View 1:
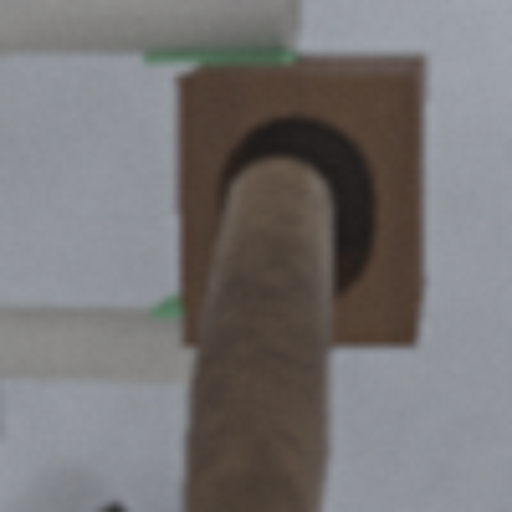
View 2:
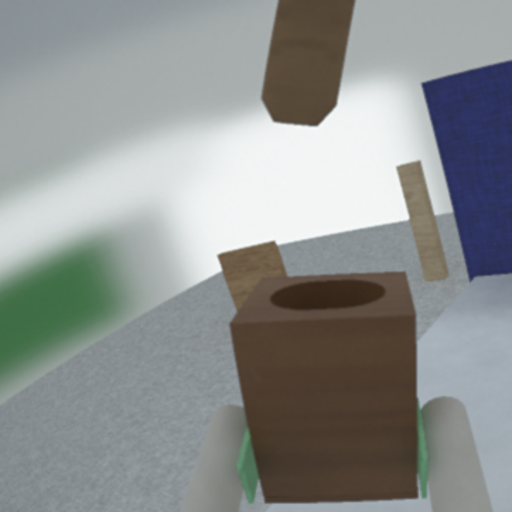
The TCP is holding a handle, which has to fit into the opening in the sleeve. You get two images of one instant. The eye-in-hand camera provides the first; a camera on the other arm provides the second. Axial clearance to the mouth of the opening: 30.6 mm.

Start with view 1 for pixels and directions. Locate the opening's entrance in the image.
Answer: (296, 213)
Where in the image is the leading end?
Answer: (282, 216)
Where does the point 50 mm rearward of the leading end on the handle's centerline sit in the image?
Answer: (256, 452)
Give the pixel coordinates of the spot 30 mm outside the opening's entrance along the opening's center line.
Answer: (264, 260)
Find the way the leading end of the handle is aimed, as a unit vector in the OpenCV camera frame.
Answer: [-0.11, -0.39, 0.92]
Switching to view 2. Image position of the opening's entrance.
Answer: (327, 293)
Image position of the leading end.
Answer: (295, 124)
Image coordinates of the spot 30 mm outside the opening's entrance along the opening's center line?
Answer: (318, 126)
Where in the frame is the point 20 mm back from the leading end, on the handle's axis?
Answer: (313, 16)
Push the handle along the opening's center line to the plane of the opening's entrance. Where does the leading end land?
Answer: (306, 291)
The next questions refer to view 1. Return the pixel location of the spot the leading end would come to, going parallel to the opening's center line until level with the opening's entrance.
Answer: (312, 175)
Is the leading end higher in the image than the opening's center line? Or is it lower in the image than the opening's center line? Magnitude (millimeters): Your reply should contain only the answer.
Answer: higher, 4.1 mm
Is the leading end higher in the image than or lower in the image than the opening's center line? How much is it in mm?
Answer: higher, 4.1 mm
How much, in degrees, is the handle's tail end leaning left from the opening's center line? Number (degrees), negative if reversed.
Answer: -4
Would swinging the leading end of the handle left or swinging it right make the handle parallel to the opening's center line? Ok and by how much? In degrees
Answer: right, 4°
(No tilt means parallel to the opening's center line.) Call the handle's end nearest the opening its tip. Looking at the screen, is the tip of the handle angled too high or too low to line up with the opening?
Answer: Too high
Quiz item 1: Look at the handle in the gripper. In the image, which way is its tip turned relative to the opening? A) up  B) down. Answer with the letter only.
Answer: A
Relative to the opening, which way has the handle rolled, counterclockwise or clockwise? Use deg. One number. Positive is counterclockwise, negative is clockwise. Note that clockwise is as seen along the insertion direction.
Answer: 2
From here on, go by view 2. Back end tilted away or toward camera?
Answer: away
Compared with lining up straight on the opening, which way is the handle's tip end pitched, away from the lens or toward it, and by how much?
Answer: Toward the lens, 3°
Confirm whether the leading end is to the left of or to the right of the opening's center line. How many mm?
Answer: left, 3.9 mm
